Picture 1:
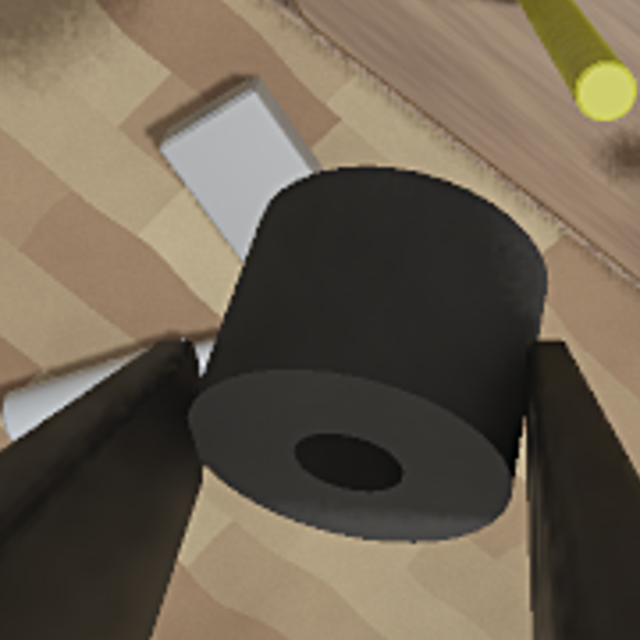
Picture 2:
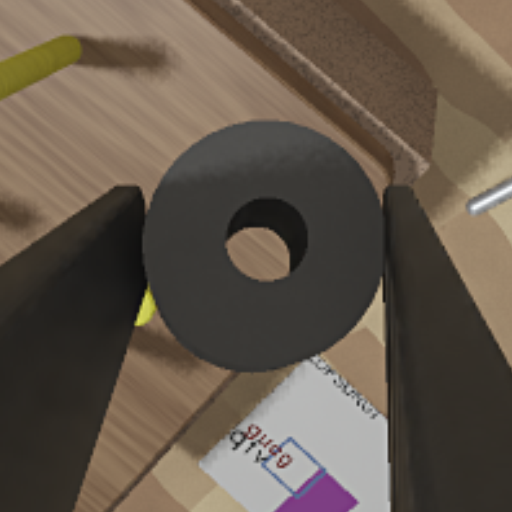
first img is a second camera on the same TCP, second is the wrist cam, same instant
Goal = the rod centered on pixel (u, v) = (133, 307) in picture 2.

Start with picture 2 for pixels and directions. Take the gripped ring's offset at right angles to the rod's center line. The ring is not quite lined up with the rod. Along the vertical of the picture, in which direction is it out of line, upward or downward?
Upward
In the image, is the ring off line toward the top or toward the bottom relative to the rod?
Toward the top
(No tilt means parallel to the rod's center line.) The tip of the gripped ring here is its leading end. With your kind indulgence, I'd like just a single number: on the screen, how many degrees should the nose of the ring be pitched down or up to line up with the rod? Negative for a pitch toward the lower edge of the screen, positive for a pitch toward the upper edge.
+30.0°
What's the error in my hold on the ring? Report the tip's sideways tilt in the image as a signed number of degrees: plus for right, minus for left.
-14.5°
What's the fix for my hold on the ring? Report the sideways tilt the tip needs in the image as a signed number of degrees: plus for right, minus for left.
14.5°
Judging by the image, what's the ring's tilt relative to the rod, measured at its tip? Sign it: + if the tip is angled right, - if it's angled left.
-14.5°
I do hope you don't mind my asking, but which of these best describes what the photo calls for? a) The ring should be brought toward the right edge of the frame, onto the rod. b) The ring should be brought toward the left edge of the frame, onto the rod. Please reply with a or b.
b
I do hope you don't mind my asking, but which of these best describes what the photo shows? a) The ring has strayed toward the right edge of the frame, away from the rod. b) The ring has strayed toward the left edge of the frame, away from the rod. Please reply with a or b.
a
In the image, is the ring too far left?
No
